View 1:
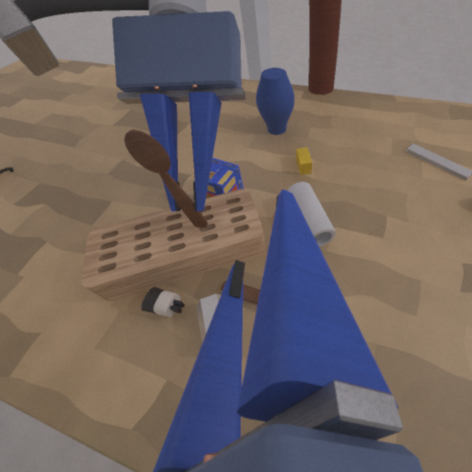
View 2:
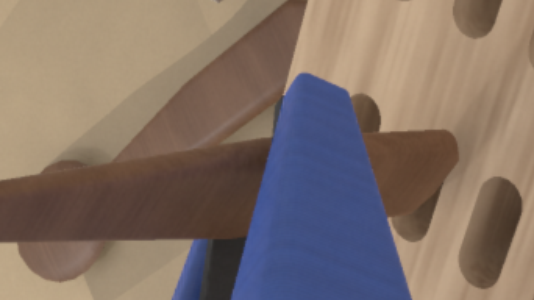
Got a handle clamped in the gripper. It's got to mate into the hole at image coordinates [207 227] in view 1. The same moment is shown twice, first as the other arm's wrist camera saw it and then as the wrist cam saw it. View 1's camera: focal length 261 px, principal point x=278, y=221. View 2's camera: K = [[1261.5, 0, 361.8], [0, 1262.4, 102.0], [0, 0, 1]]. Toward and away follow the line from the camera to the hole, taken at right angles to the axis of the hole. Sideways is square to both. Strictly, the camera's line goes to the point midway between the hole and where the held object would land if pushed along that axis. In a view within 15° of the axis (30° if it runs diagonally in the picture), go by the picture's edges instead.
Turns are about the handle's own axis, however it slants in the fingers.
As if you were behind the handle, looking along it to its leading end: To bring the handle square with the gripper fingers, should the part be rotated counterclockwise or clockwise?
Clockwise
